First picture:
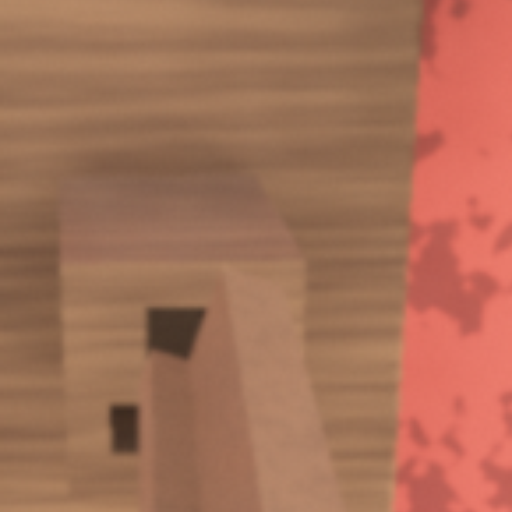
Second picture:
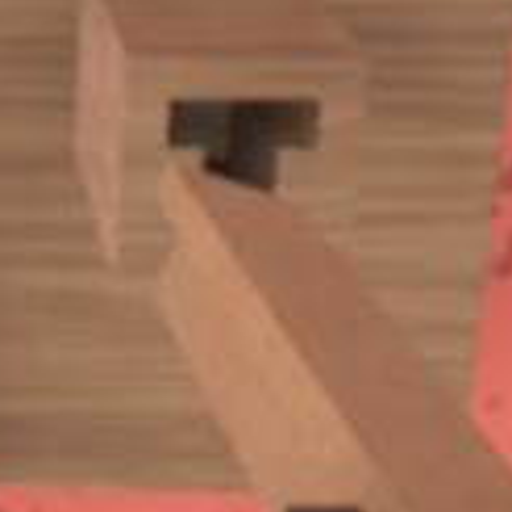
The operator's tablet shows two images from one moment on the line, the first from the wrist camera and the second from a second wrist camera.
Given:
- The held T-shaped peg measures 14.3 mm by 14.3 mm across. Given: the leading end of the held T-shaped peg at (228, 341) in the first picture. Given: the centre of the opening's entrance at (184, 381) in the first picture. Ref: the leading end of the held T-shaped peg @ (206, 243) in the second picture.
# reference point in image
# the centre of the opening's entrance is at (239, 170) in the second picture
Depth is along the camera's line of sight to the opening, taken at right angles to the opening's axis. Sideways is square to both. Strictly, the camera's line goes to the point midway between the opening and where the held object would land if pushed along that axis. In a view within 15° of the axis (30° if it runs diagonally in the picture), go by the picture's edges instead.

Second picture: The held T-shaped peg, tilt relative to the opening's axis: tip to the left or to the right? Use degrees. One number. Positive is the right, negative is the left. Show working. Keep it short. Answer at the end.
Tip at (206, 243)
50 mm back along its center line: (341, 452)
If it were straight, that would be at (307, 464)
The difference has a component of 35.3 px to the right
At about 12.62 px/mm, that's 35.3 / 12.62 = 2.8 mm
Its rear end leans asin(2.8 / 50) = 3° that way, so its tip points to the left
Answer: -3
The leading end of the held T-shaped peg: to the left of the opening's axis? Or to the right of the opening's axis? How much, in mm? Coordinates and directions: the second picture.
Left, 6.4 mm
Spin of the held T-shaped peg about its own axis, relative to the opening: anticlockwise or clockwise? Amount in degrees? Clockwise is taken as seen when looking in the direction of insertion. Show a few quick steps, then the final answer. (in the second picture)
Across its tip, its midline runs from (180, 303) to (233, 182)
Matched to the opening, that would run from (202, 307) to (211, 178)
So it's rolled about 19° clockwise
Answer: Clockwise, 19 deg
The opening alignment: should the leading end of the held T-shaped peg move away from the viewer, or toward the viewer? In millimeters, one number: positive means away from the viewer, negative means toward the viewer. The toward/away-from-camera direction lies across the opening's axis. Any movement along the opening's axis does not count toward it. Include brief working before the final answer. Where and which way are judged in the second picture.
The second picture: tip at (206, 243), opening at (239, 170)
The first picture: tip at (228, 341), opening at (184, 381)
Let g be the gap along the axis, d the offset away from the second picture's camera, and s the offset to the right in the second picture
s ≈ -6.4 mm
In the second picture it looks 5.2 mm out along the axis: 0.37 g + 0.93 d + 0.04 s = 5.2
In the first picture it looks -2.7 mm out along the axis: 0.31 g - 0.92 d + 0.25 s = -2.7
Solving: g = 6.4 mm, d = 3.3 mm
Answer: -3.3
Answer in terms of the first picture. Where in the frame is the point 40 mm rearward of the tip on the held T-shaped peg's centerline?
(252, 495)
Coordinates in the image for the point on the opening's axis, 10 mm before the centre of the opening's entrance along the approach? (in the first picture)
(191, 411)
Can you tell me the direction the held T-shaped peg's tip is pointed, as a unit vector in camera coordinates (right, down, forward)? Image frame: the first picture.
[-0.03, -0.47, 0.88]
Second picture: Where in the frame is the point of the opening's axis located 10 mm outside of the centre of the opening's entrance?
(256, 201)
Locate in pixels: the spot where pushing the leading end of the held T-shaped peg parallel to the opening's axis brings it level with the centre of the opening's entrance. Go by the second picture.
(197, 222)
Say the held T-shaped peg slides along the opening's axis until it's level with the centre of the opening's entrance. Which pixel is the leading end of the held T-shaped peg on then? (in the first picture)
(222, 324)
